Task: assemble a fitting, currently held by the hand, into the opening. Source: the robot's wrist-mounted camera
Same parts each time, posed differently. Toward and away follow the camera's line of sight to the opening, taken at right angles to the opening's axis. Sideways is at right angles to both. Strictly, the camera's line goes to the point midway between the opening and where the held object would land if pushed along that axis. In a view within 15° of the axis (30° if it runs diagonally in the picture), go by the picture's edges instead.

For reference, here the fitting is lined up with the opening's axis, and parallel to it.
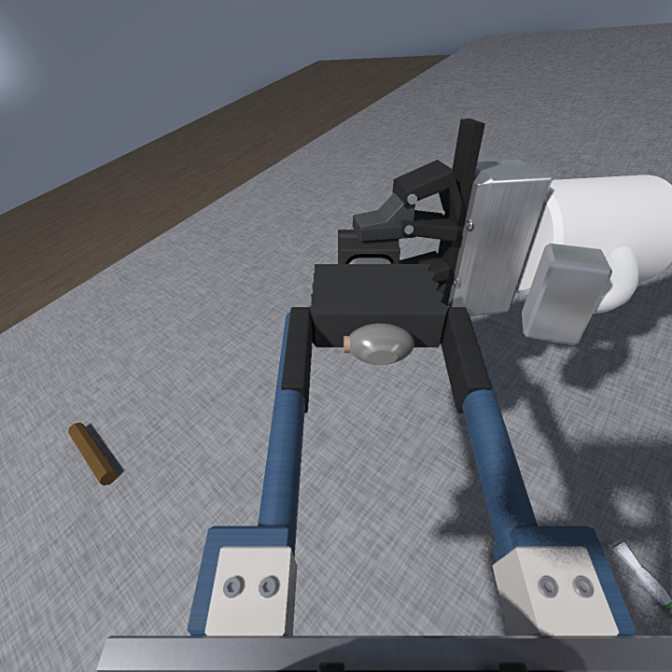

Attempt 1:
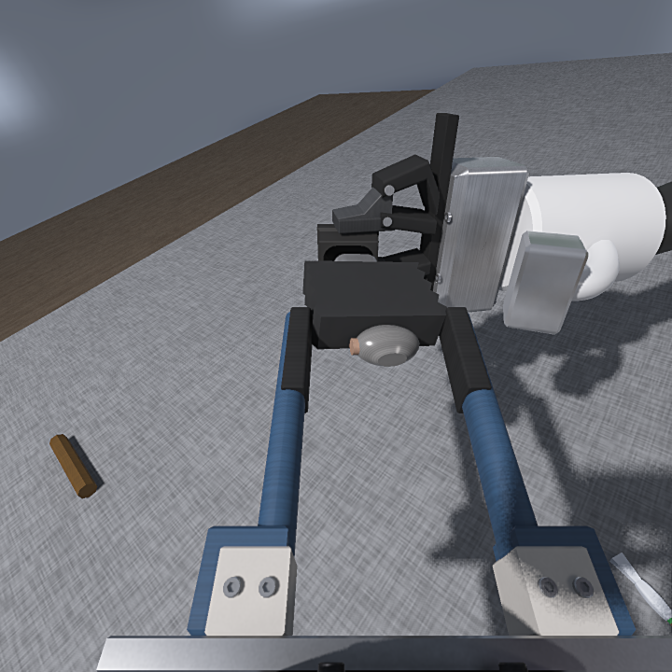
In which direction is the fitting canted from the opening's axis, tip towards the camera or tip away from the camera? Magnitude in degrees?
7.8 degrees towards

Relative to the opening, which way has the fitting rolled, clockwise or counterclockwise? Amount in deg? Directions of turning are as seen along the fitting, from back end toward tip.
5.9 degrees clockwise

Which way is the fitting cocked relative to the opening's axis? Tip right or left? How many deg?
8.9 degrees left

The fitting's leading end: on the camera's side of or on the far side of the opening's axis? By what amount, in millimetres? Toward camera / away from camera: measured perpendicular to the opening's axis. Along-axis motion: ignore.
1.7 mm to the far side

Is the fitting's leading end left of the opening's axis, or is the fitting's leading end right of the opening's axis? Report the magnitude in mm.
3.2 mm right
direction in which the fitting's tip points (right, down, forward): [-0.17, -0.64, 0.75]
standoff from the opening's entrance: 2.2 mm

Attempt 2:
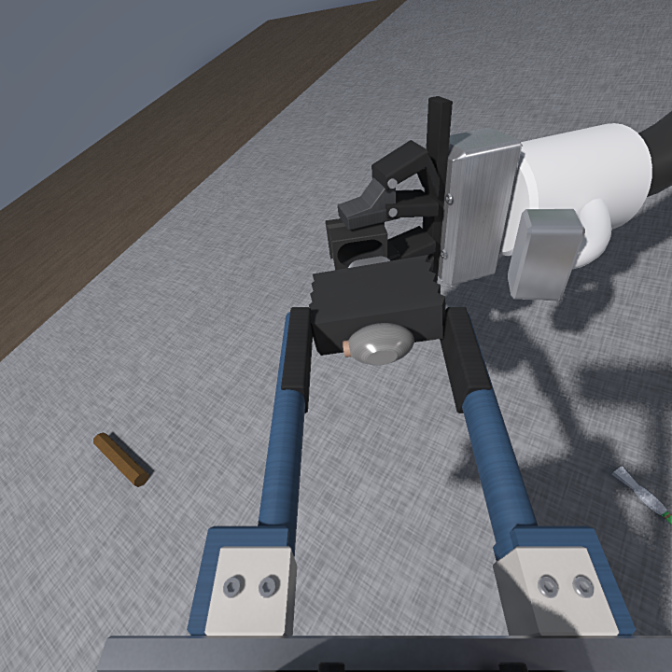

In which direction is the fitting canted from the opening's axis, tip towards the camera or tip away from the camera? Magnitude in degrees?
5.8 degrees away

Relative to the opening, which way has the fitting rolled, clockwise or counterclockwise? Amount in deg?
4.3 degrees counterclockwise

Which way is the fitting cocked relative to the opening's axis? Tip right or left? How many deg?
4.5 degrees right

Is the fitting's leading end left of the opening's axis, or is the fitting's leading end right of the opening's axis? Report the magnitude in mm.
2.3 mm right
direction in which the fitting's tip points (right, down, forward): [0.00, -0.60, 0.80]
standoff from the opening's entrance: 15.2 mm

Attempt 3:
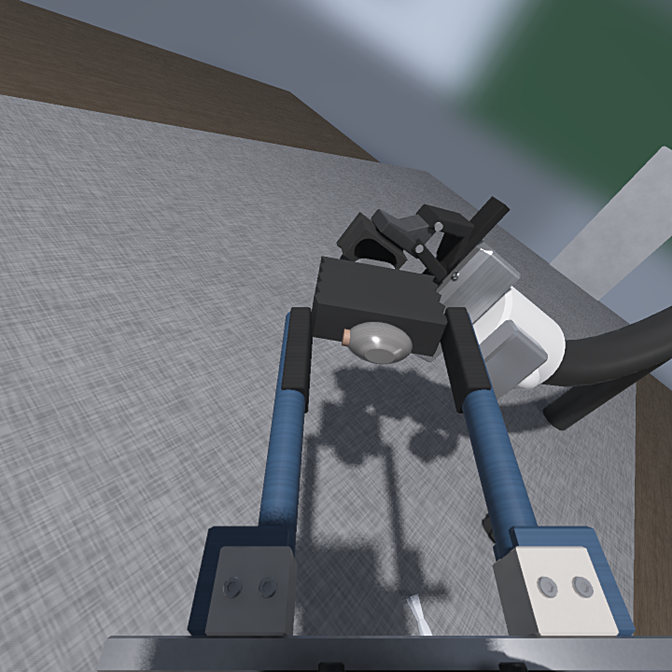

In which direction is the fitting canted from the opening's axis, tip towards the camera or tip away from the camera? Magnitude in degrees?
0.9 degrees towards

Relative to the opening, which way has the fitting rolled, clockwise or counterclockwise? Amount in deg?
27.5 degrees counterclockwise

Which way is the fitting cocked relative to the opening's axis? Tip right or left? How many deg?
7.2 degrees right

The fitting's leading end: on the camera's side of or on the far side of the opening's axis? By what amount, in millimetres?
1.4 mm to the far side

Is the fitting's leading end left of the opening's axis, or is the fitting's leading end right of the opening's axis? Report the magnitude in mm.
3.2 mm left
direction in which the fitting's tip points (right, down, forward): [0.04, -0.58, 0.81]
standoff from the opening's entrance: 10.0 mm

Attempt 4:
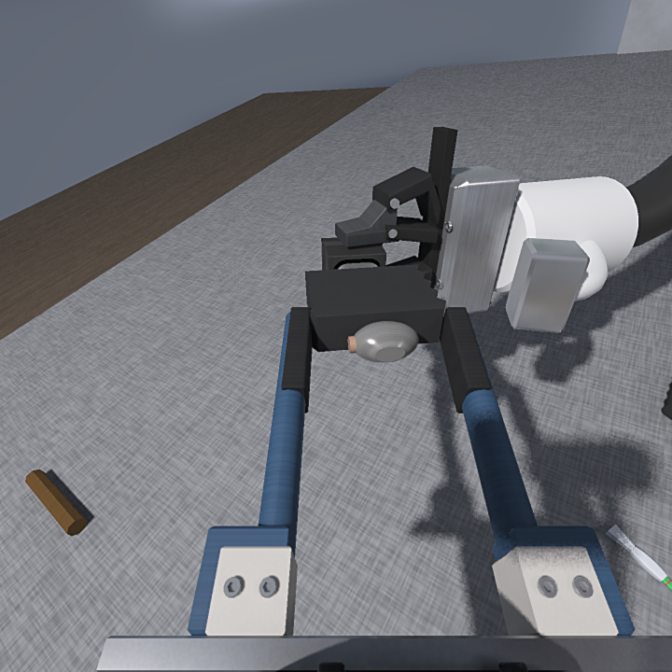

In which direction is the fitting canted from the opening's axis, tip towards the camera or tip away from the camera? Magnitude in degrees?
0.2 degrees towards

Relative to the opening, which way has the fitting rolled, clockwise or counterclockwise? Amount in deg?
0.0 degrees

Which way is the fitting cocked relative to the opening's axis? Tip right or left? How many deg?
0.3 degrees left

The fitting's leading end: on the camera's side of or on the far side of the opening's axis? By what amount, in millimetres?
0.2 mm to the far side
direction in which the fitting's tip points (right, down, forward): [-0.13, -0.55, 0.82]
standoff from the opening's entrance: 0.4 mm

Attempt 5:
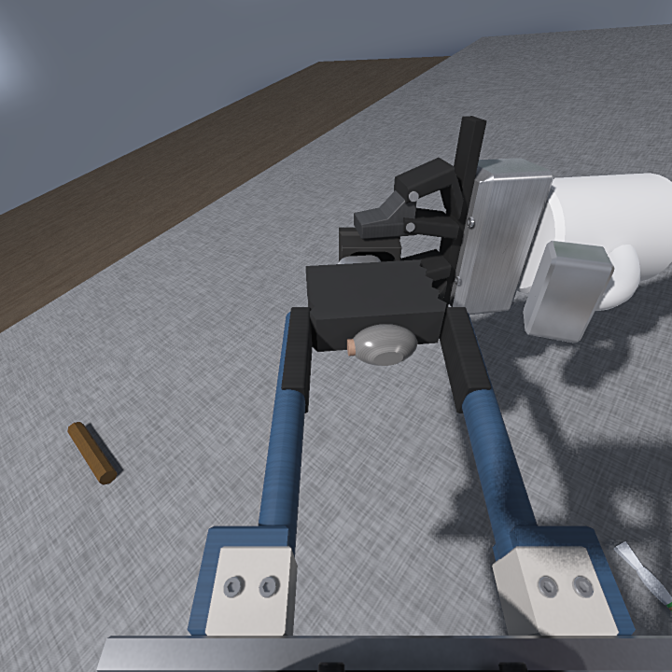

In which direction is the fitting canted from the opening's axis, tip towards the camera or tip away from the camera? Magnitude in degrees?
2.9 degrees towards

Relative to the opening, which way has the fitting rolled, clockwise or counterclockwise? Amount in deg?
0.1 degrees counterclockwise

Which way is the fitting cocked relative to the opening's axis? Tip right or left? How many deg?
6.2 degrees left

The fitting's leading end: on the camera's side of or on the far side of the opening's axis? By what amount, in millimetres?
1.1 mm to the camera's side

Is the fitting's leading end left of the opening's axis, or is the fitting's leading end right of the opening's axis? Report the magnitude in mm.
6.0 mm left
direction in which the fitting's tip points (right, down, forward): [-0.11, -0.63, 0.77]
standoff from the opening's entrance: 1.4 mm
